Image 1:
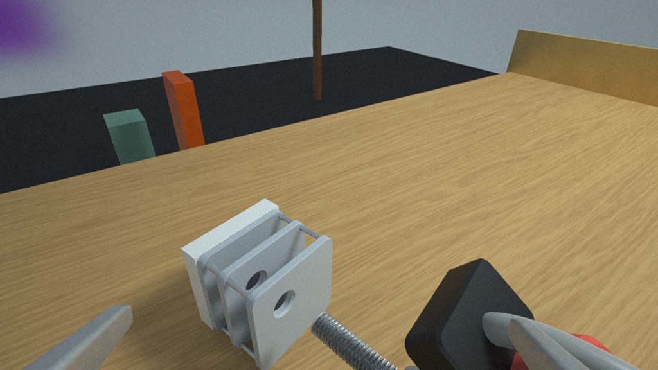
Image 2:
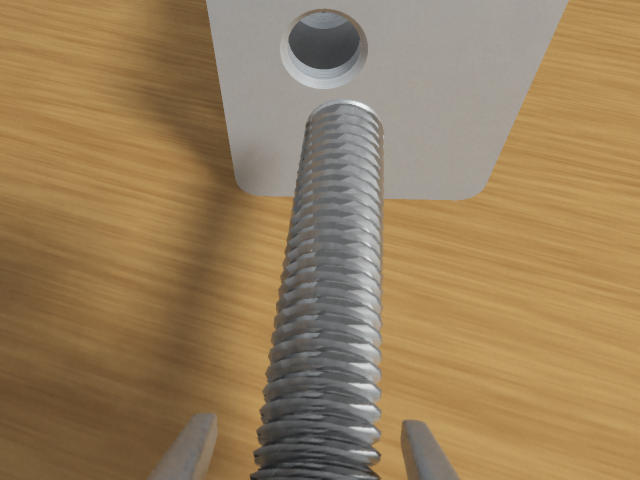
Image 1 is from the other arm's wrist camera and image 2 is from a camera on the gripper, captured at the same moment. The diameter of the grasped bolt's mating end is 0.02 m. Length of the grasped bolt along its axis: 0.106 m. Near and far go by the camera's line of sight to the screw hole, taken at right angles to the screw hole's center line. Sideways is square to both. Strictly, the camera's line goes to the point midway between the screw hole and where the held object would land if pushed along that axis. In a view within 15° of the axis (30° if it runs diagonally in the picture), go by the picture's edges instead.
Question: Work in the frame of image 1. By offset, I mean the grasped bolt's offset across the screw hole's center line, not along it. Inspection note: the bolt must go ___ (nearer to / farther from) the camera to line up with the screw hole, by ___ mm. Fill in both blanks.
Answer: Nearer to, 3.1 mm
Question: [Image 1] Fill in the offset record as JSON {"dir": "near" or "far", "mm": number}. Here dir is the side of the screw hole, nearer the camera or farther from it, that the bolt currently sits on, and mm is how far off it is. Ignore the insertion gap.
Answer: {"dir": "far", "mm": 3.1}
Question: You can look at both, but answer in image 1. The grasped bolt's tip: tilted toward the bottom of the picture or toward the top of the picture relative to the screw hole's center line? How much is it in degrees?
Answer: Up, 4°
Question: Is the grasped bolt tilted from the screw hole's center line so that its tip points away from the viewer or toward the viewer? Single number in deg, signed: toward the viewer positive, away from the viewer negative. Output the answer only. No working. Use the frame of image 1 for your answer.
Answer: -3
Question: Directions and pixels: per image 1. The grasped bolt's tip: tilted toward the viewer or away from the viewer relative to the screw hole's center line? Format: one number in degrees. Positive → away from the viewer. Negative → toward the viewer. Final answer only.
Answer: 3
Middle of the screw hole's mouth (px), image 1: (284, 303)
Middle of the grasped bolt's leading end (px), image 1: (318, 321)
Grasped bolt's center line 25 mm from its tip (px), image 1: (342, 341)
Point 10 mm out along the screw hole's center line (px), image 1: (293, 310)
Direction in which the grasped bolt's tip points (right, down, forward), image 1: [-0.73, -0.37, 0.57]
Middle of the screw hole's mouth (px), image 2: (324, 51)
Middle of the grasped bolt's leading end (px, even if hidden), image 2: (344, 129)
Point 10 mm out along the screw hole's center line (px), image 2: (324, 72)
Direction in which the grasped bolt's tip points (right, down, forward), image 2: [0.09, -0.79, 0.60]
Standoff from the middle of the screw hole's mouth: 32.4 mm
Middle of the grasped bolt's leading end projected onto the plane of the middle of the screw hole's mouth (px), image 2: (341, 54)
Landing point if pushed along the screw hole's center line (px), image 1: (289, 300)
